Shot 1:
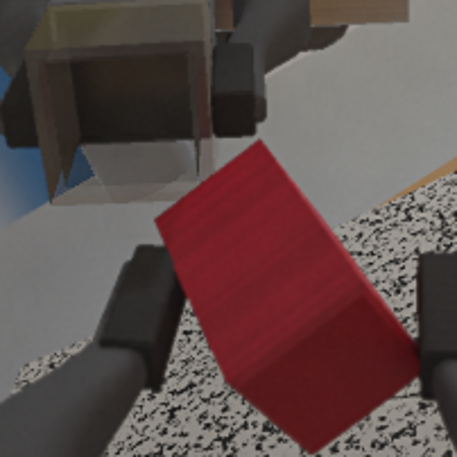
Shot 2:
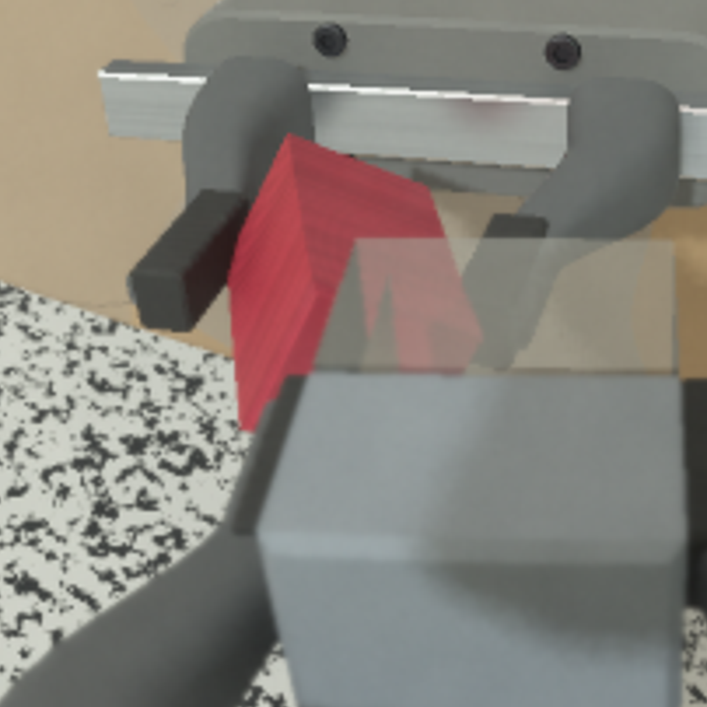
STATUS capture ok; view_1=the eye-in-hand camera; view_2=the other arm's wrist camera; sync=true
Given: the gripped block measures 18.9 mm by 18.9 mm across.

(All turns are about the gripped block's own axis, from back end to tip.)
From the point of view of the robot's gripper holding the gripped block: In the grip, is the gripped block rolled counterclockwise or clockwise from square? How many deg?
30 degrees counterclockwise
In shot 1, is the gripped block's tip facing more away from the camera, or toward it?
away
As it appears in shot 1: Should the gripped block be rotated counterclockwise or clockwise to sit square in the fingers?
clockwise
